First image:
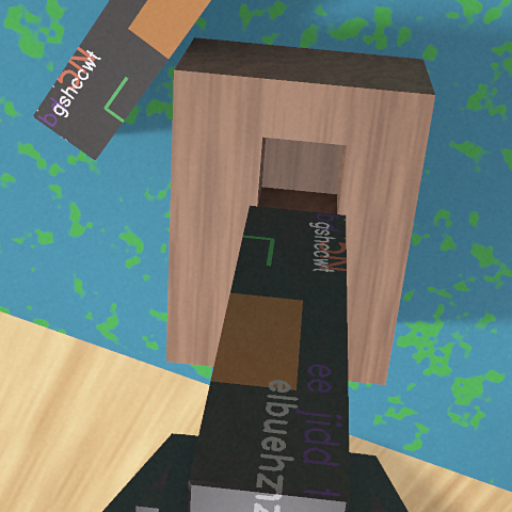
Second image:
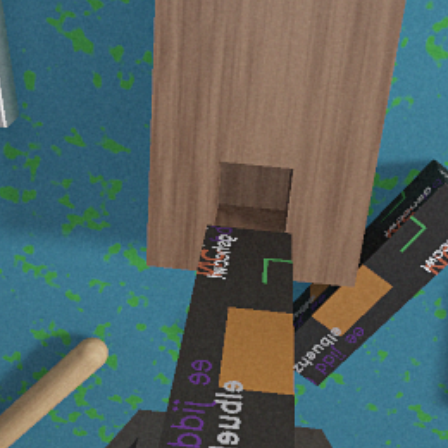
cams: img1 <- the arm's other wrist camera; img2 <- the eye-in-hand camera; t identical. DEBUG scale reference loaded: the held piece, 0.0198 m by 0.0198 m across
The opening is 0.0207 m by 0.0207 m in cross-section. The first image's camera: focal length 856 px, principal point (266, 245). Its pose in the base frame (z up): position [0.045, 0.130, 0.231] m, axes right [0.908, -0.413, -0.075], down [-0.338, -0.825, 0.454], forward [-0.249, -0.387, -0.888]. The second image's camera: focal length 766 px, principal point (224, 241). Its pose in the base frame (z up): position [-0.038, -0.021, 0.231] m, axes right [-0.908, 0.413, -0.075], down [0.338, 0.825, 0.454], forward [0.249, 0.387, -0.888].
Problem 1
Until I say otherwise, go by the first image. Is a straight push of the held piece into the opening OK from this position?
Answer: Yes. It's lined up and straight, so push it straight in.
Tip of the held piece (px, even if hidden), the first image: (293, 251)
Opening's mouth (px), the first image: (300, 180)
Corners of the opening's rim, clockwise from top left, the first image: (262, 137), (346, 145), (337, 221), (256, 213)
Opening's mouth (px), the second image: (252, 199)
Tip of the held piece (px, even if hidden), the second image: (245, 265)
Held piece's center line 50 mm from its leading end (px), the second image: (232, 398)
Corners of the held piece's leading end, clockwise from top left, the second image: (208, 225), (290, 234), (281, 303), (203, 295)
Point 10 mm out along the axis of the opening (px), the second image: (251, 214)
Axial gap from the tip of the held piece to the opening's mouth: 0.0389 m
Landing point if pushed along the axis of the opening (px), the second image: (252, 199)
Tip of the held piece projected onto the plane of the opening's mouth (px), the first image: (300, 180)
